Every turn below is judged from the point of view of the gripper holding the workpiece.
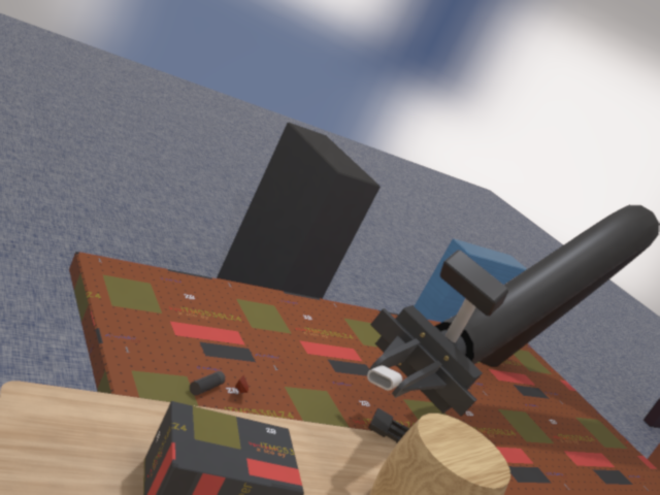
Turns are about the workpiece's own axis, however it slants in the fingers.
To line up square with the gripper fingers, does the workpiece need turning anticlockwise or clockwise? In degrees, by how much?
21° anticlockwise
